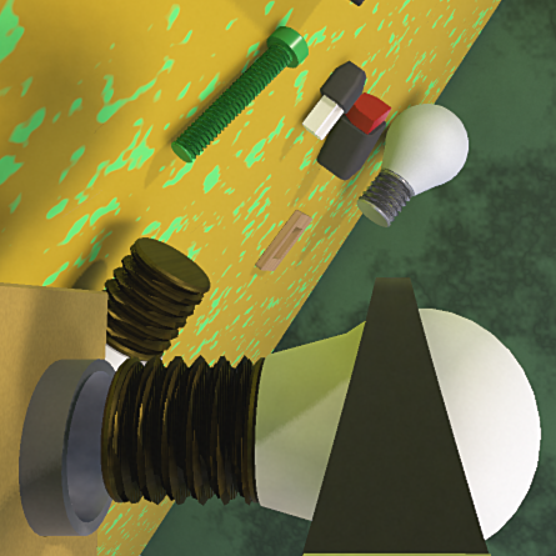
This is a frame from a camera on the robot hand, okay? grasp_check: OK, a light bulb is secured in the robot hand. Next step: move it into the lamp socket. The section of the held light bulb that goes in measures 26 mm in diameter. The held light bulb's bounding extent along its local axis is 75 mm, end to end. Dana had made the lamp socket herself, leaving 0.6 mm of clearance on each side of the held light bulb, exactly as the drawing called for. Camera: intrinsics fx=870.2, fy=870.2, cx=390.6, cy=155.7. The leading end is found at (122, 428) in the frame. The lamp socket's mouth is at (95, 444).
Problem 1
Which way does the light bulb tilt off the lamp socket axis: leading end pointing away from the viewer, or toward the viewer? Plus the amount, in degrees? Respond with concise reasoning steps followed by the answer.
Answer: If it were straight, the light bulb would be seen about 71° from end-on
It's seen about 74° from end-on
Its tail end leans 74 - 71 = 3° away from the viewer, so its leading end points toward the viewer
Final answer: 3° toward
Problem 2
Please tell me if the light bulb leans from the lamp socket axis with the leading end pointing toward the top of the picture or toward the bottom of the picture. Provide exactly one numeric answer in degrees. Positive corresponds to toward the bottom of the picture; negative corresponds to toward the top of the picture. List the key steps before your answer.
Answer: Leading end at (122, 428)
50 mm back along its center line: (399, 428)
If it were straight, that would be at (399, 424)
The difference has a component of 4.0 px toward the bottom of the picture
At about 5.84 px/mm, that's 4.0 / 5.84 = 0.7 mm
Its tail end leans asin(0.7 / 50) = 1° that way, so its leading end points toward the top of the picture
Final answer: -1
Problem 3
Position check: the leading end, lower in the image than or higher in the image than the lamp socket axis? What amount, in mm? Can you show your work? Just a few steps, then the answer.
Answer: Leading end at (122, 428), lamp socket at (95, 444)
Gap along the axis ≈ 7.9 mm
Pushed straight in, it lands at (78, 428)
Its miss has a component of 16.1 px toward the top of the picture
Scale that way ≈ 5.7 px/mm
Offset = 16.1 / 5.7 = 2.8 mm
Final answer: 2.8 mm higher
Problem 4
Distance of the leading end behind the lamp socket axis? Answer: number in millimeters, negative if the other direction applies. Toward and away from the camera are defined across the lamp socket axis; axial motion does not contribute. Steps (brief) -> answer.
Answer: Leading end at (122, 428), lamp socket at (95, 444)
Gap along the axis ≈ 7.9 mm
Pushed straight in, it lands at (78, 428)
Its miss has a component of 18.5 px toward the viewer
Scale that way ≈ 2.0 px/mm
Offset = 18.5 / 2.0 = 9.2 mm
Final answer: -9.2
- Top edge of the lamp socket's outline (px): (102, 371)
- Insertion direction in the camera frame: [-1.00, 0.02, 0.03]
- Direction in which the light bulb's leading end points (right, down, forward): [-1.00, 0.00, 0.00]
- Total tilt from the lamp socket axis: 2°
